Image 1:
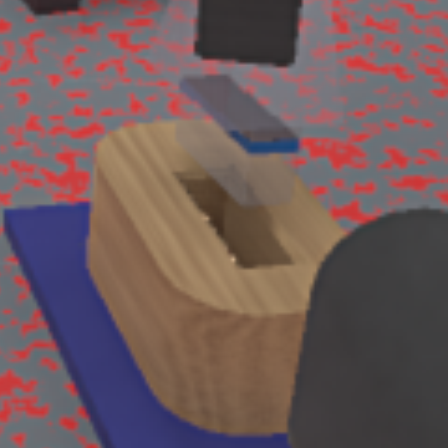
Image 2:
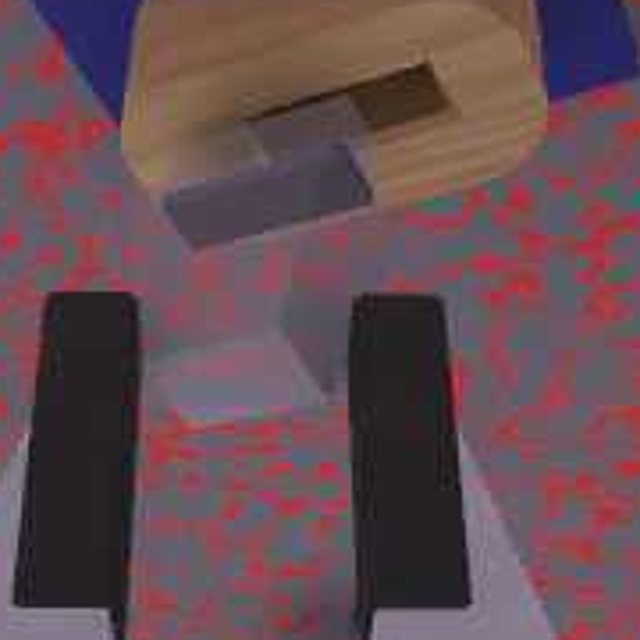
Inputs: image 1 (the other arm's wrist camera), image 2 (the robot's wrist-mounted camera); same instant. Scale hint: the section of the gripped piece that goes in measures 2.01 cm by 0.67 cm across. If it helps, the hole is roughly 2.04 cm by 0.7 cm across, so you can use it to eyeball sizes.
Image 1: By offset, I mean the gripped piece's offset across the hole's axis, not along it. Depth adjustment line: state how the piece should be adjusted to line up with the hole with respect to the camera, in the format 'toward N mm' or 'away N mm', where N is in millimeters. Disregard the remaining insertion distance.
toward 7.0 mm
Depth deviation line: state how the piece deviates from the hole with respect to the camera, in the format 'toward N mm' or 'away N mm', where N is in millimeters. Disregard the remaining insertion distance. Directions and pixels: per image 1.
away 7.0 mm
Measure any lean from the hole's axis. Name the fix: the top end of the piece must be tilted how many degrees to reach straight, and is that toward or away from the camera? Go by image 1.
5 degrees toward the camera
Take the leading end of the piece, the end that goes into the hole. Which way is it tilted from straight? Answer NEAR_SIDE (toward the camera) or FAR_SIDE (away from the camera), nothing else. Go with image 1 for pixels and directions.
NEAR_SIDE
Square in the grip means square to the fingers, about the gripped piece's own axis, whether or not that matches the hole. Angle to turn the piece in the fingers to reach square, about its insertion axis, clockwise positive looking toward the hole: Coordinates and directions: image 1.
+28°
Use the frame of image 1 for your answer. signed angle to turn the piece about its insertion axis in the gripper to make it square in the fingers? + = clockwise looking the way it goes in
+28°
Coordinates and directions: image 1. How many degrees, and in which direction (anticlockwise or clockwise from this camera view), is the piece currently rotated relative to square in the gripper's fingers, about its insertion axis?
28°, anticlockwise
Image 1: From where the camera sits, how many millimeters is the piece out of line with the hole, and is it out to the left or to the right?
1.5 mm, to the left
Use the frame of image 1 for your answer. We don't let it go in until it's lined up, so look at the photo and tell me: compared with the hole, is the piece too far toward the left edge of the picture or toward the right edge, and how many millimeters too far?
Toward the left edge, 1.5 mm
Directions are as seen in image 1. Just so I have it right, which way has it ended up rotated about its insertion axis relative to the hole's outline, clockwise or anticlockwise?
Anticlockwise
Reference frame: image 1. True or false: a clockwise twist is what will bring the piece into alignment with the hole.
True
